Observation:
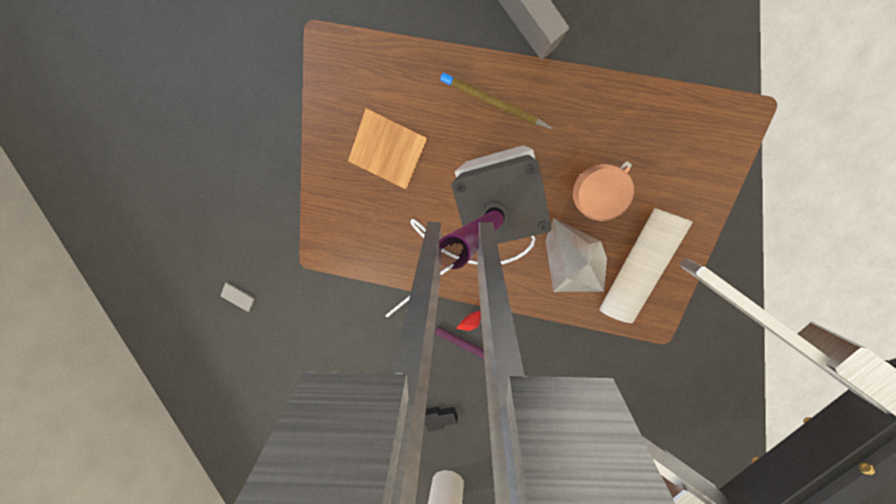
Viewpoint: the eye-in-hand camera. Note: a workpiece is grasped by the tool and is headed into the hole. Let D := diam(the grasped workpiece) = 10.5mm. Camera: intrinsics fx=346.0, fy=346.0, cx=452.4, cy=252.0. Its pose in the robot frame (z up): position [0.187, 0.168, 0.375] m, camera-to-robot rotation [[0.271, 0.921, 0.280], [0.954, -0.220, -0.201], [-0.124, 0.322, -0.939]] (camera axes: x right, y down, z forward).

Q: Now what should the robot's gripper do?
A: Tilt the workpiece's back end 6° right and 8° down in the image, pivoting on its tip. Then slide it straight in.
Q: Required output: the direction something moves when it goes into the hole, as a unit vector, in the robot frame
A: [0.00, 0.00, -1.00]
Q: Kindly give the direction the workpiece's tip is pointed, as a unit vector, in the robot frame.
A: [0.17, 0.06, -0.98]
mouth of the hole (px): (494, 217)
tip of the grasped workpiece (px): (494, 219)
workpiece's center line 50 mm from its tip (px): (483, 228)
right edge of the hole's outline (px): (504, 217)
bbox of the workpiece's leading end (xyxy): [485, 210, 503, 227]
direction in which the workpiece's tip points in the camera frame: [0.22, -0.18, 0.96]
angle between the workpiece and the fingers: 20°
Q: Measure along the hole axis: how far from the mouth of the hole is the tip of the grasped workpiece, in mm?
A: Unclear when looking along the axis: roughly 0 to 9 mm. A side view would help.
